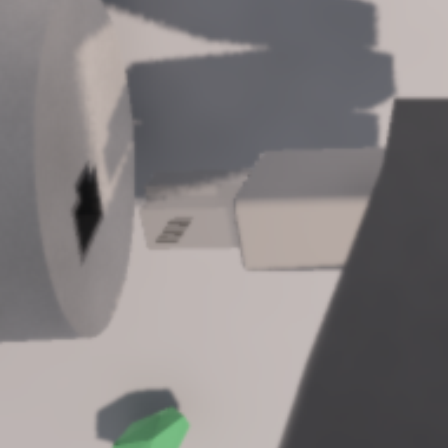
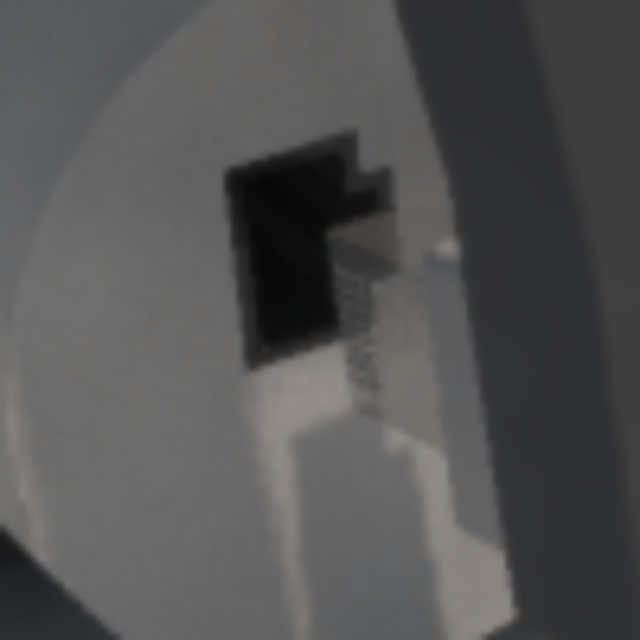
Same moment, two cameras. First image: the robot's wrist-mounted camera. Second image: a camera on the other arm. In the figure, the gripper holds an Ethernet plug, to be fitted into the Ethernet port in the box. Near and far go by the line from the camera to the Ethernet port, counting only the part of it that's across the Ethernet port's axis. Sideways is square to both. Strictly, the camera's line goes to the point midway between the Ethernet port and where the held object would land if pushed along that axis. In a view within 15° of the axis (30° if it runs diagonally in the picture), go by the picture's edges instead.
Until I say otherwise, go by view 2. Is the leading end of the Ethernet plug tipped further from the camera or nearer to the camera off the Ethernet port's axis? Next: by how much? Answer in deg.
Further, 5°
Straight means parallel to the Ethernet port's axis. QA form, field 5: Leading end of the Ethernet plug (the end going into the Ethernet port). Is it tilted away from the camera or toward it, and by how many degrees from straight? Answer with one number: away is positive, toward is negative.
5°
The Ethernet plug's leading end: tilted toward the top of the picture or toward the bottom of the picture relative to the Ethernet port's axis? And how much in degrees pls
Down, 9°
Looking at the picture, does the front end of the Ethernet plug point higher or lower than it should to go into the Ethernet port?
lower
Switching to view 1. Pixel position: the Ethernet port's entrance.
[88, 213]
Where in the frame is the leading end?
[155, 211]
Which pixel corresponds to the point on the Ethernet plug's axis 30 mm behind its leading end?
[352, 206]
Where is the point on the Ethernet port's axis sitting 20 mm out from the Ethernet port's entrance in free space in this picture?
[222, 208]
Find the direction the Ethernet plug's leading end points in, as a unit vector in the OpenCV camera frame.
[-0.99, 0.03, 0.10]
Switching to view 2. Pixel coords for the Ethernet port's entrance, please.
[300, 251]
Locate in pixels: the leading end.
[382, 305]
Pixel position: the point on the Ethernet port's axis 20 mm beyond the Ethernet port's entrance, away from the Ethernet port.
[458, 382]
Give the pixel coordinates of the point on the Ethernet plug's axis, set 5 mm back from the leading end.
[425, 324]
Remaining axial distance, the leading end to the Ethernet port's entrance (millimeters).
10.2 mm
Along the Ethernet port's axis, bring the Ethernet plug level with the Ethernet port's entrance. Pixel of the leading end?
[303, 240]
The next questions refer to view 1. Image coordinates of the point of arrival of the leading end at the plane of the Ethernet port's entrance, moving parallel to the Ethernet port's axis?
[87, 214]
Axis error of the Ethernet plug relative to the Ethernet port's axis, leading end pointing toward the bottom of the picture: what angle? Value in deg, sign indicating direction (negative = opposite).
-1
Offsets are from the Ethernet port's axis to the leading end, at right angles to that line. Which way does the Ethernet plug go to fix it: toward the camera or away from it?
Away from the camera, 0.8 mm.
